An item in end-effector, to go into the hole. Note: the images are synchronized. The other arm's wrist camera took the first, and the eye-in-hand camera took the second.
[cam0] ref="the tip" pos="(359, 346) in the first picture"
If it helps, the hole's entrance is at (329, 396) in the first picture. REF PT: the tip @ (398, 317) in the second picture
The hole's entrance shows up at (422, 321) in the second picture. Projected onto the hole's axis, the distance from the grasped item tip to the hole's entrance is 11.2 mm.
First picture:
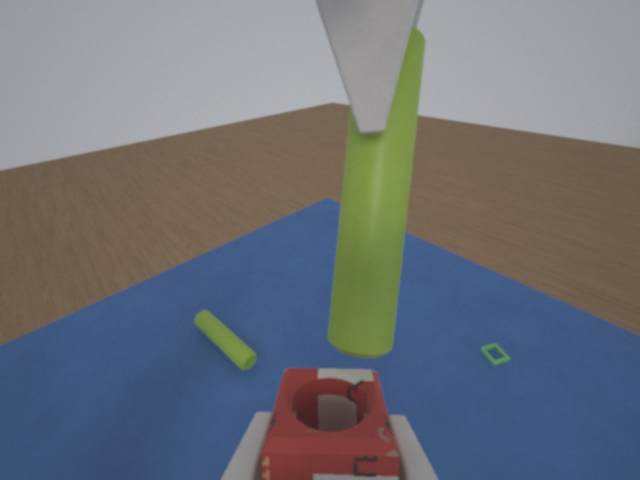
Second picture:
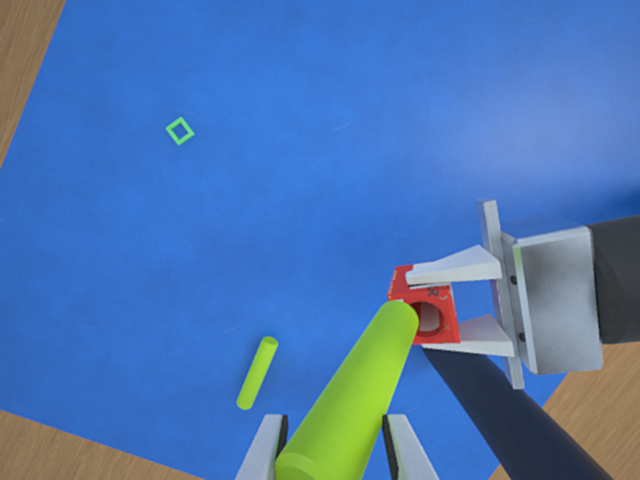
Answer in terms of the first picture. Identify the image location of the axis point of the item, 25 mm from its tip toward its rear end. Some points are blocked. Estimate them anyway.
(366, 273)

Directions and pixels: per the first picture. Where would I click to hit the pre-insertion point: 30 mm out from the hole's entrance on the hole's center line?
(329, 303)

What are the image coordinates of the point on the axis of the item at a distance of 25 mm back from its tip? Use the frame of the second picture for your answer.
(386, 340)

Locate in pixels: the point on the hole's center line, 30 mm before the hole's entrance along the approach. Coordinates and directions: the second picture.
(420, 354)

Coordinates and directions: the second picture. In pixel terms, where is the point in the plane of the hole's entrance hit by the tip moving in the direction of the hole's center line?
(400, 307)

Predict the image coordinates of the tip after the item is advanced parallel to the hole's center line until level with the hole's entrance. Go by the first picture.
(358, 376)

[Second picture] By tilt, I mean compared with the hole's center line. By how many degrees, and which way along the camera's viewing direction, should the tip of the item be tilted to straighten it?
3° toward the camera

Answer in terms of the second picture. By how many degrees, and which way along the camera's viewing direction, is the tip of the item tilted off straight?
3° away from the camera

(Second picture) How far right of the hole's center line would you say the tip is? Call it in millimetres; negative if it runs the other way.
-12.9

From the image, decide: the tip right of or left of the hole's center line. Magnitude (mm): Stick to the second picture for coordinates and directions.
12.9 mm left

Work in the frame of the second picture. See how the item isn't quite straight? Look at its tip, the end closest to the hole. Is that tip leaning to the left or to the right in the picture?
Right

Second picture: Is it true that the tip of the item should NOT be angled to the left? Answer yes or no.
no

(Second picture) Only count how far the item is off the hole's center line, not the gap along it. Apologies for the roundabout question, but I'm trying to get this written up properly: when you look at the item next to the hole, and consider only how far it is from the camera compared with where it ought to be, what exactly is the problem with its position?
It's too close to the camera

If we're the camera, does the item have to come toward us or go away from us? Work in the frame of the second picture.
away from us

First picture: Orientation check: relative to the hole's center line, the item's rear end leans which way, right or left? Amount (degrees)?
5° right

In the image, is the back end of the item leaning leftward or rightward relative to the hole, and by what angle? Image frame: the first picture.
Rightward, 5°
